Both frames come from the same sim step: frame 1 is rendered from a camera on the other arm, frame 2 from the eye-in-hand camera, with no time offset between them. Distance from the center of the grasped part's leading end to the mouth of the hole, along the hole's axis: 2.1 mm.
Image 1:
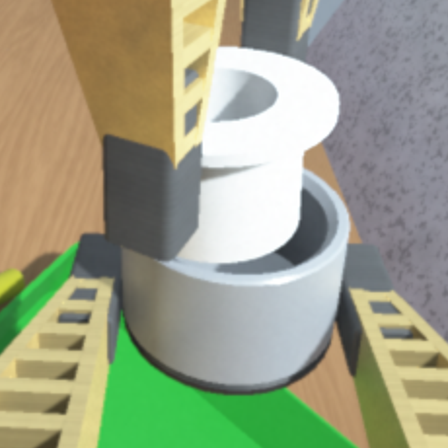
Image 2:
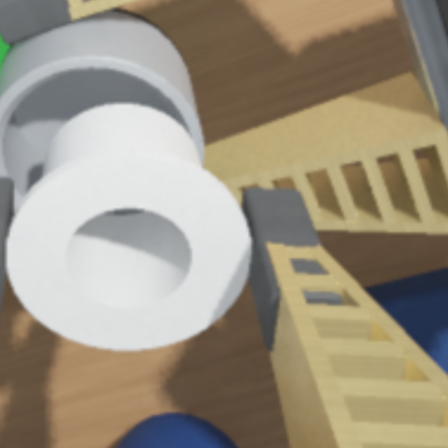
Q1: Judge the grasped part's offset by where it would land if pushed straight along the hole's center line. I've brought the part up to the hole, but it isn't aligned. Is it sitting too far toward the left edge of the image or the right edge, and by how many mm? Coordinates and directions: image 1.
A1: The left edge, 3.2 mm
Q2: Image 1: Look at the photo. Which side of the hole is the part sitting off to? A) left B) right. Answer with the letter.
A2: A
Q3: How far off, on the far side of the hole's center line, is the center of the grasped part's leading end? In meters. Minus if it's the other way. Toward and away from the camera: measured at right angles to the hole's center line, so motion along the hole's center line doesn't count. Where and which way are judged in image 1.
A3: -0.0045
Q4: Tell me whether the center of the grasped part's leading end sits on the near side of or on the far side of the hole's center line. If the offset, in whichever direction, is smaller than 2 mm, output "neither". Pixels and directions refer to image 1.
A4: Near side
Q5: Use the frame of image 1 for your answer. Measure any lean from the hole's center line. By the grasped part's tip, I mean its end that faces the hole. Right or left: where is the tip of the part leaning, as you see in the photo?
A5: right
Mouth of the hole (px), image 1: (234, 205)
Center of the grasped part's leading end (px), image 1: (216, 208)
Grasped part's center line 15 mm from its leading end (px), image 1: (215, 134)
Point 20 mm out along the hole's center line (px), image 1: (241, 108)
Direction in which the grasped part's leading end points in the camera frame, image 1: [0.04, 0.91, 0.42]
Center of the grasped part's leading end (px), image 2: (121, 171)
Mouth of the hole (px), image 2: (92, 157)
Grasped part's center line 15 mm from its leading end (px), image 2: (125, 226)
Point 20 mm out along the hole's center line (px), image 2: (91, 225)
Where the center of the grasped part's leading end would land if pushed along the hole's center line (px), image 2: (120, 164)
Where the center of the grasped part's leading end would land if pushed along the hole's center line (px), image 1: (215, 218)
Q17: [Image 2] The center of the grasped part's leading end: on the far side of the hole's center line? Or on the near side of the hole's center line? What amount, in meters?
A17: 0.0017 m to the far side
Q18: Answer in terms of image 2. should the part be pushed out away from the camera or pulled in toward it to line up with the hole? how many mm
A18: pulled in toward the camera, 1.7 mm
